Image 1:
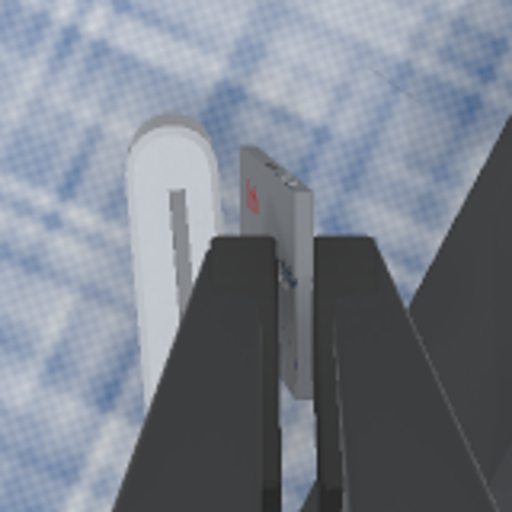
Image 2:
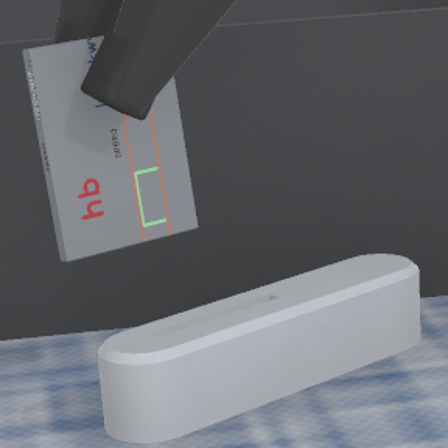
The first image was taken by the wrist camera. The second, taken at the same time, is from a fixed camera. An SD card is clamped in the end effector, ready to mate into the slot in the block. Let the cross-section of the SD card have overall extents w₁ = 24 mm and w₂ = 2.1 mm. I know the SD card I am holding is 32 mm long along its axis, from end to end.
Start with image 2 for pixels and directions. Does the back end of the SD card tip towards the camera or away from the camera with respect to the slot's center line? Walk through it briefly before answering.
If it were straight, the SD card would be seen about 74° from end-on
It's seen about 81° from end-on
Its back end leans 81 - 74 = 7° away from the camera, so its leading end points towards the camera
Final answer: Away

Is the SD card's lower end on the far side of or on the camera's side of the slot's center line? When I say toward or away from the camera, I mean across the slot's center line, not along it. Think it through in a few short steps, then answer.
Image 2: leading end at [131, 244], slot at [217, 314]
Image 1: leading end at [247, 228], slot at [183, 268]
Let g be the gap along the axis, d the offset away from image 2's camera, and s the offset to the right in image 2
s ≈ -12.5 mm
In image 2 it looks 11.9 mm out along the axis: 0.95 g + 0.32 d + 0.01 s = 11.9
In image 1 it looks 9.5 mm across the axis (right is positive): 0.82 d - 0.58 s = 9.5
Solving: g = 11.7 mm, d = 2.7 mm
Final answer: Far side

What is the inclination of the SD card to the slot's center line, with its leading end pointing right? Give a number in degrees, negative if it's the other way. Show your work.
Leading end at [131, 244]
30 mm back along its center line: [97, 50]
If it were straight, that would be at [113, 50]
The difference has a component of 15.8 px left
At about 6.69 px/mm, that's 15.8 / 6.69 = 2.4 mm
Its back end leans asin(2.4 / 30) = 5° that way, so its leading end points right
Final answer: +5

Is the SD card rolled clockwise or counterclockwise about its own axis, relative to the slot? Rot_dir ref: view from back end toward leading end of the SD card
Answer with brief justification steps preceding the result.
Across its leading end, its midline runs from [64, 262] to [194, 228]
Matched to the slot, that would run from [67, 262] to [191, 227]
So it's rolled about 5° clockwise
Final answer: Clockwise

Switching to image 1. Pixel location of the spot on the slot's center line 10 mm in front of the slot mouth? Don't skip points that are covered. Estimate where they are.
[184, 289]

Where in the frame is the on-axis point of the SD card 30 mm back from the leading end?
[300, 291]

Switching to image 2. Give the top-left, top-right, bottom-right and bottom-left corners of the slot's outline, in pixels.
[150, 333], [269, 294], [280, 297], [160, 336]

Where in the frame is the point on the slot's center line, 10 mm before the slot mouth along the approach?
[212, 253]

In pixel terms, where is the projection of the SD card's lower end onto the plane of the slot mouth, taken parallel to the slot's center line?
[137, 315]

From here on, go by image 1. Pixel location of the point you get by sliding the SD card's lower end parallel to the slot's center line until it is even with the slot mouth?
[241, 208]
